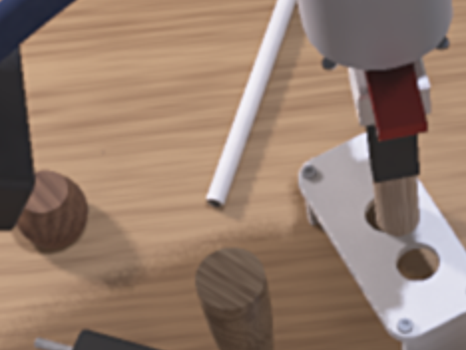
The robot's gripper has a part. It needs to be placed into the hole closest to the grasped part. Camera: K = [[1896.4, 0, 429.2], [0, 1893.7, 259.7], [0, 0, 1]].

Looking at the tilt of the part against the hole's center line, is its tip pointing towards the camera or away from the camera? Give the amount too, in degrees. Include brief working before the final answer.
Tip at (398, 217)
20 mm back along its center line: (395, 188)
If it were straight, that would be at (396, 189)
The difference has a component of 1.7 px away from the camera
At about 2.4 px/mm, that's 1.7 / 2.4 = 0.7 mm
Its tail end leans asin(0.7 / 20) = 2° that way, so its tip points towards the camera
Answer: towards, 2°
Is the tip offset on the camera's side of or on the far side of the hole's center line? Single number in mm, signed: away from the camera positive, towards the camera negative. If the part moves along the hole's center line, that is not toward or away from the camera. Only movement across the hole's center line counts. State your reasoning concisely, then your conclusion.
Tip at (398, 217), hole at (386, 213)
Gap along the axis ≈ 0.4 mm
Pushed straight in, it lands at (398, 218)
Its miss has a component of 6.1 px towards the camera
Scale that way ≈ 2.35 px/mm
Offset = 6.1 / 2.35 = 2.6 mm
Answer: -2.6
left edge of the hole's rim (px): (364, 215)
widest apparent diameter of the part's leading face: 44 px
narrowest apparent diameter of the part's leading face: 37 px
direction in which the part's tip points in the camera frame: [0.03, 0.51, 0.86]
